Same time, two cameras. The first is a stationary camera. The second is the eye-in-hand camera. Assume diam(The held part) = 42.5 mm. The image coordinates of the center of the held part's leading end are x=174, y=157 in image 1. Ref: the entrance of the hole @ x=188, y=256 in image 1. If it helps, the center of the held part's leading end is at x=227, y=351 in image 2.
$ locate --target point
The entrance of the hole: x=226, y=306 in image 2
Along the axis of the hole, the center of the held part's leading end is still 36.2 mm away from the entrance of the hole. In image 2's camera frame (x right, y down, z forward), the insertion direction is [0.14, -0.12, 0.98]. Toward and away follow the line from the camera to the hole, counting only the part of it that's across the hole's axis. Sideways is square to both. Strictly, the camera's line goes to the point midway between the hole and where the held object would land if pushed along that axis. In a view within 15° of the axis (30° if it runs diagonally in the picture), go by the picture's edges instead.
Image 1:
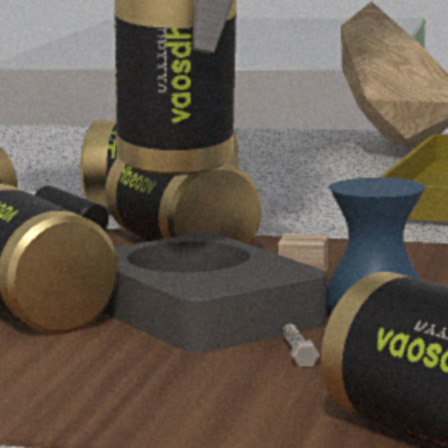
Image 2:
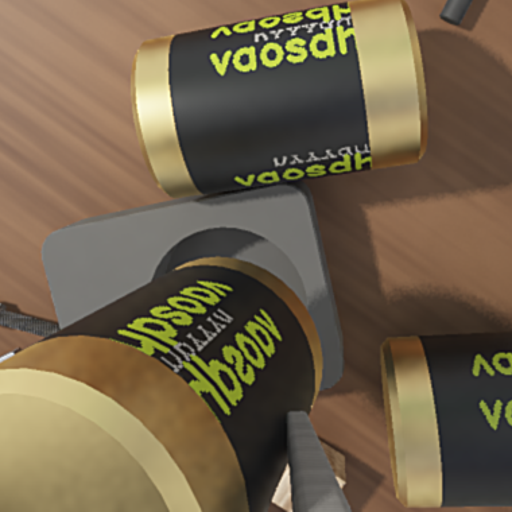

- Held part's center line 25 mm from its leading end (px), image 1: x=175, y=91
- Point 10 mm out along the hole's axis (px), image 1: x=187, y=230
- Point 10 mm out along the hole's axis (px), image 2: x=220, y=318
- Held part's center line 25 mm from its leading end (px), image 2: x=182, y=399
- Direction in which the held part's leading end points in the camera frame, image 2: [0.29, -0.09, 0.95]
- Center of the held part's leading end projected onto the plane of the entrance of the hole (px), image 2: x=250, y=300
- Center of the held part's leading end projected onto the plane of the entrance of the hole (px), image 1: x=176, y=252

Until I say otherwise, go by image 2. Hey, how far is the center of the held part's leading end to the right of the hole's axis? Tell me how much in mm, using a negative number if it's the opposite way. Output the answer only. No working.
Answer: +5.0

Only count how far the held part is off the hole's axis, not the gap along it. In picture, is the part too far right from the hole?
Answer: Yes

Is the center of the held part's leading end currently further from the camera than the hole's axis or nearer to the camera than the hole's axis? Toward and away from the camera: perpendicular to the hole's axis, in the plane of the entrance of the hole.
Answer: Nearer

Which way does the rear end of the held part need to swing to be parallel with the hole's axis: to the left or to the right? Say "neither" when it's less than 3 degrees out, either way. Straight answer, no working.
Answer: Right

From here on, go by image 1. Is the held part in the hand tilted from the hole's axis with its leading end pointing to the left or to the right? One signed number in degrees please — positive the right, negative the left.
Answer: -1

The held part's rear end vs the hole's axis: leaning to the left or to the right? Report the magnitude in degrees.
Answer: Right, 1 degree
